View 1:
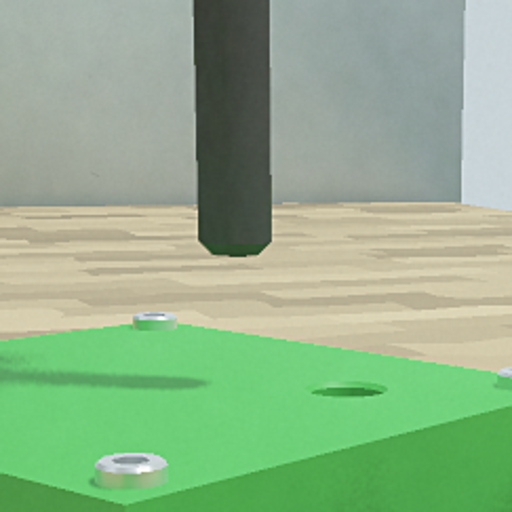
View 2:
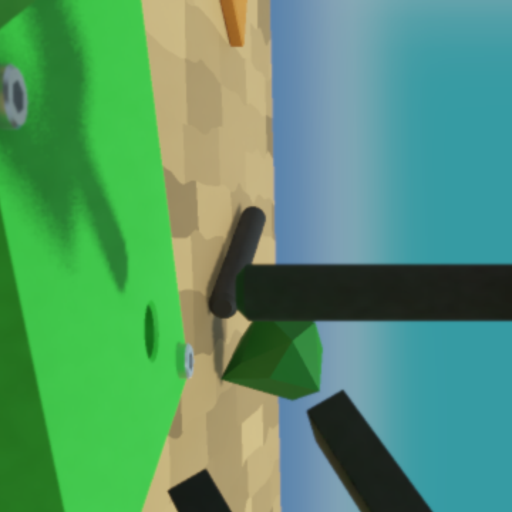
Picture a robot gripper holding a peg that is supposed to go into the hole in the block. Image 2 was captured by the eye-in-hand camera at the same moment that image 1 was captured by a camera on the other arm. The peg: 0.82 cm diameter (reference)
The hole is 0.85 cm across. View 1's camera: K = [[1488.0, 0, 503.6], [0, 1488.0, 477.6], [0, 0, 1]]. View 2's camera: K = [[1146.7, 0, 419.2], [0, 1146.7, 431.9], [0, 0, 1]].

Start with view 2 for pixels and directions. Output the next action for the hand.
Move the peg 6 mm down in the image and 11 mm farther from the camera. Then push it straight in.
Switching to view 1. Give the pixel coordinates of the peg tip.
[235, 254]
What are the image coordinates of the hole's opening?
[346, 389]
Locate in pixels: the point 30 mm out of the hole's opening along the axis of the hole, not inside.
[347, 123]
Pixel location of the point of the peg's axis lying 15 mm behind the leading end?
[233, 118]
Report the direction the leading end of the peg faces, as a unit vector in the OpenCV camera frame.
[-0.03, 0.97, 0.25]
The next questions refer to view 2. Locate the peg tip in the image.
[237, 292]
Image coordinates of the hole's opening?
[151, 331]
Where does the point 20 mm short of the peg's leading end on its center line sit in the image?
[376, 292]
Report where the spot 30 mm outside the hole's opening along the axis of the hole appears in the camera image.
[345, 331]
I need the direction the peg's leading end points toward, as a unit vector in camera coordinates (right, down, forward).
[-1.00, 0.00, 0.00]
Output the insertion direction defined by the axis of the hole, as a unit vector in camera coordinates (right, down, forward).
[-1.00, 0.00, 0.00]
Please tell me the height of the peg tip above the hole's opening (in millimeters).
15
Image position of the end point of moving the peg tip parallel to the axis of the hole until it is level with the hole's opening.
[132, 292]
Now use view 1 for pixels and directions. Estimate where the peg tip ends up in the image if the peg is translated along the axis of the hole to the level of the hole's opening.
[237, 386]
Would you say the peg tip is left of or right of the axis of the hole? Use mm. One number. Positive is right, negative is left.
-13
